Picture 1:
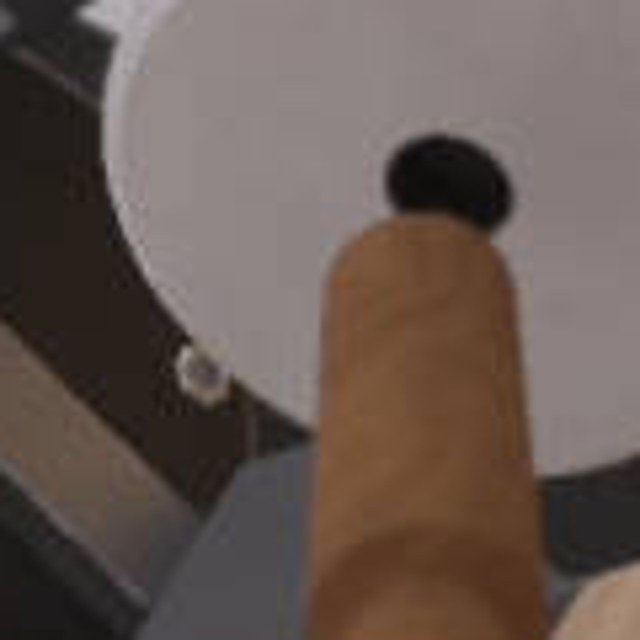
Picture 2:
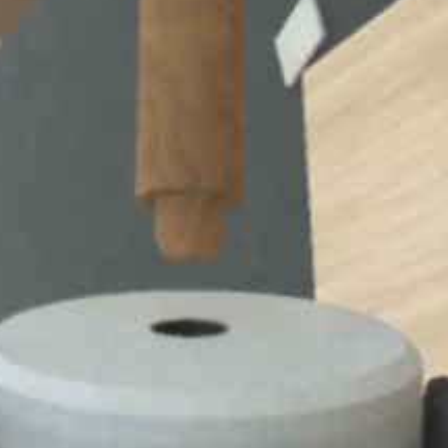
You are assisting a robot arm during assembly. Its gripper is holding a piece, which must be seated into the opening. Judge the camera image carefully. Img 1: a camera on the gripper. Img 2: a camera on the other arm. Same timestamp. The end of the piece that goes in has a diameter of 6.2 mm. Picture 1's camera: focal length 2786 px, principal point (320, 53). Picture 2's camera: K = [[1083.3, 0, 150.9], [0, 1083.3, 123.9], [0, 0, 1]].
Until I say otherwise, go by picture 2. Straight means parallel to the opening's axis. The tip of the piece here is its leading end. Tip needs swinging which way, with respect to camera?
Away from the camera.
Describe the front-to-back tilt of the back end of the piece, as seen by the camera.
Leaning away from the camera
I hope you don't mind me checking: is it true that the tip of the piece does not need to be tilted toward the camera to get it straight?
Yes
